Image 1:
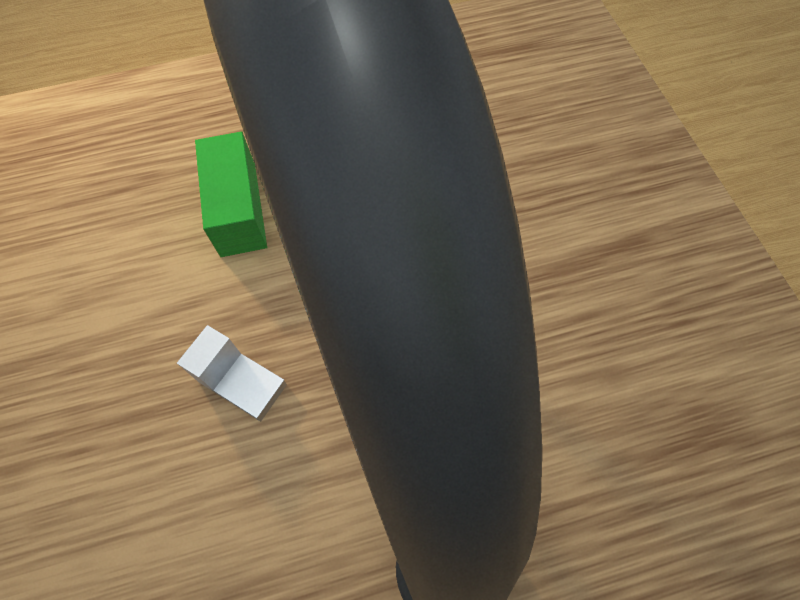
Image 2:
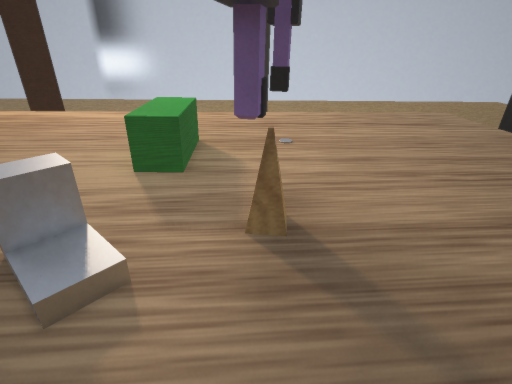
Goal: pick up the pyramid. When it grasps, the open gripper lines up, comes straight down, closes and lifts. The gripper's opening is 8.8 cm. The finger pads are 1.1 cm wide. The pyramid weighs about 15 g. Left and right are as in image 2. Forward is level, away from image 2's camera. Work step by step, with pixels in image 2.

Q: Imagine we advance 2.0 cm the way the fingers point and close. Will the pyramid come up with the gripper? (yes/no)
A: Open fingertips: (251, 152) and (277, 117)
Their height above the table: 7.0 cm
Way in: clear.
The fingers overlap it by 0.4 cm from their tips.
Width at the pads: 0.5 cm
Once gripped, the pads press on it about 10° from head-on.
Weight: about 15 g
Center of mass: (267, 199), 0.0 cm horizontally from the middle of where it's gripped
The pads can hold that.
Answer: yes
